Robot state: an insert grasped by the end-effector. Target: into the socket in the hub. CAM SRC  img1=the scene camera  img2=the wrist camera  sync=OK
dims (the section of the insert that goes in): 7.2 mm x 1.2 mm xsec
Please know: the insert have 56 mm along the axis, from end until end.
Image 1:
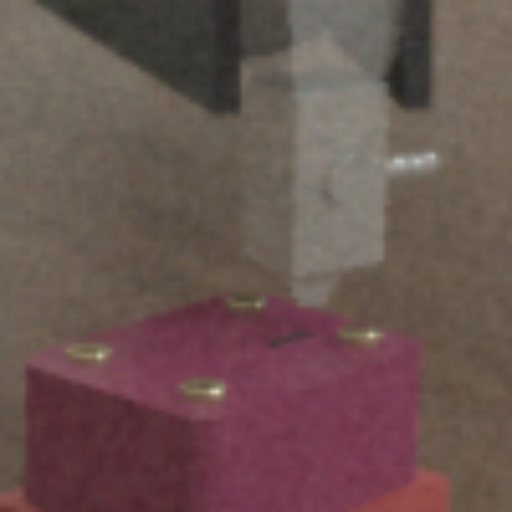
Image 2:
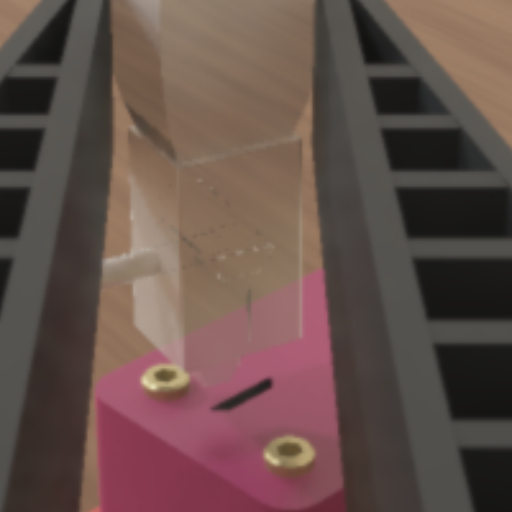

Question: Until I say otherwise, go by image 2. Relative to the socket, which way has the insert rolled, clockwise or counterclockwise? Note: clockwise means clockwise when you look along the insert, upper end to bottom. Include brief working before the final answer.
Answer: Across its bottom, its midline runs from (203, 387) to (233, 377)
Matched to the socket, that would run from (205, 389) to (230, 376)
So it's rolled about 15° clockwise
Answer: Clockwise
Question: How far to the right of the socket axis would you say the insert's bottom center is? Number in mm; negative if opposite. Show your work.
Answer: Bottom at (218, 382), socket at (245, 395)
Gap along the axis ≈ 2.8 mm
Pushed straight in, it lands at (218, 410)
Its miss has a component of 26.8 px left
Scale that way ≈ 11.3 px/mm
Offset = 26.8 / 11.3 = 2.4 mm
Answer: -2.4
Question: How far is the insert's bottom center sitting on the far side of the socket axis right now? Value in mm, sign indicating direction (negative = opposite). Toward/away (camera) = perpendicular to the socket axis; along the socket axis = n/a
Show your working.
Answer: Image 2: bottom at (218, 382), socket at (245, 395)
Image 1: bottom at (311, 305), socket at (290, 338)
Let g be the gap along the axis, d the offset away from image 2's camera, and s the offset to the right in image 2
s ≈ -2.4 mm
In image 2 it looks 1.1 mm out along the axis: 0.84 g + 0.54 d = 1.1
In image 1 it looks 3.5 mm out along the axis: 0.95 g - 0.31 d - 0.04 s = 3.5
Solving: g = 2.8 mm, d = -2.3 mm
Answer: -2.3
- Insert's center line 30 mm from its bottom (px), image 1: (319, 25)
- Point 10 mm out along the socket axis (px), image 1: (293, 246)
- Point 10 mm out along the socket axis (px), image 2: (244, 297)
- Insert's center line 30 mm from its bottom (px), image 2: (212, 66)
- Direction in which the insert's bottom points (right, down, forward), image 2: [0.02, 0.94, 0.34]
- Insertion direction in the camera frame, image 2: [0.02, 0.94, 0.34]
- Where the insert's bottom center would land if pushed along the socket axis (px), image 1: (310, 331)
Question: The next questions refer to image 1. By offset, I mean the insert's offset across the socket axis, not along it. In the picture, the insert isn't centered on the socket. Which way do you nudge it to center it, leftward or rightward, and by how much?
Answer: Leftward, 2.1 mm
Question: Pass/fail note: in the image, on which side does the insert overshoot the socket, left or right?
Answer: Right
